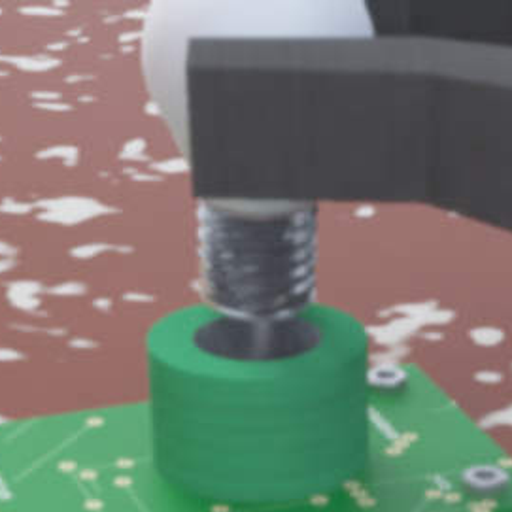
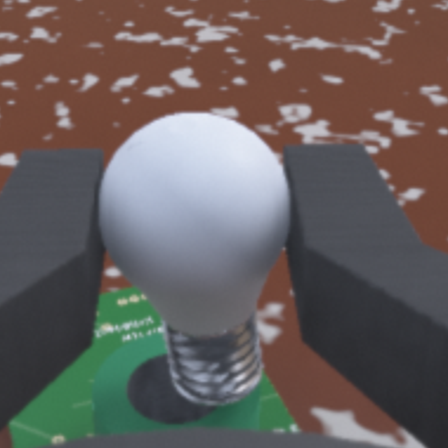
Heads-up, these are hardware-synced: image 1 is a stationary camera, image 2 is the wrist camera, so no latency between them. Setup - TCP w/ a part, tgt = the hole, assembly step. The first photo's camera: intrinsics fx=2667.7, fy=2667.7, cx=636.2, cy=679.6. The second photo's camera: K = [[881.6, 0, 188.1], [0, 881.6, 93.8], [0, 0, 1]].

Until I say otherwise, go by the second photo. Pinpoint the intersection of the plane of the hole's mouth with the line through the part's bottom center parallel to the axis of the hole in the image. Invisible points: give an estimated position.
(217, 385)
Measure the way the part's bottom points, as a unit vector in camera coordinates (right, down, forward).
[0.12, 0.88, 0.45]
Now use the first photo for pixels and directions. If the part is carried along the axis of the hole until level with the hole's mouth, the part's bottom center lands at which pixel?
(258, 317)
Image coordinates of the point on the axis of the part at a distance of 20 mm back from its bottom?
(258, 110)
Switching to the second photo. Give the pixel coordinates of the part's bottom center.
(217, 373)
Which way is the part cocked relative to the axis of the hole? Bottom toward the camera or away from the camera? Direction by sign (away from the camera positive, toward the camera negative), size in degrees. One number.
2
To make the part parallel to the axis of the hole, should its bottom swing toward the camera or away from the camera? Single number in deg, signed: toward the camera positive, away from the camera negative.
2
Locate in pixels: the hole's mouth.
(176, 386)
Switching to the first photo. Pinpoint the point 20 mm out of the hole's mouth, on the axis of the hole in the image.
(250, 142)
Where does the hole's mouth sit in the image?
(257, 337)
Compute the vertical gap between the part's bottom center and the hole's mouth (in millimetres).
2.1
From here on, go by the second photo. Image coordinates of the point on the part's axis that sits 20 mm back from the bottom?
(199, 248)
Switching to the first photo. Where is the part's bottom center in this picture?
(257, 297)
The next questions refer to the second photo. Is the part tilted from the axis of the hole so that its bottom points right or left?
Right
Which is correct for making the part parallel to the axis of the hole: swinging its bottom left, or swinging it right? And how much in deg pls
6° left
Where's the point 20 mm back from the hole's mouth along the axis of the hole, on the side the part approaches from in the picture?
(171, 259)
